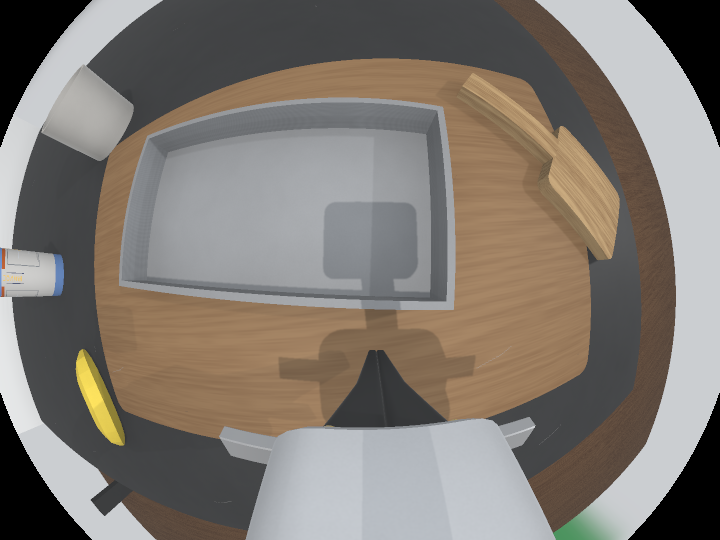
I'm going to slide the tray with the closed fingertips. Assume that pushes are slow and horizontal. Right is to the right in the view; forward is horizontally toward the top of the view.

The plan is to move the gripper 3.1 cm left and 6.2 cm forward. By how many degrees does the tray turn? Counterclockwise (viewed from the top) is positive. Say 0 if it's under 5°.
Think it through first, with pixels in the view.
The push goes from [375, 358] to [315, 239].
In the view, it goes mostly up.
The center of mass is at [258, 200]. Projected to the push's height, it's at [255, 196].
The push's line passes right of the center of mass.
Pushing up, right of the center of mass, turns it counterclockwise.
Answer: 12

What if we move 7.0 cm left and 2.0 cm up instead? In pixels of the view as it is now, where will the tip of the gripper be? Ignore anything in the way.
[232, 363]
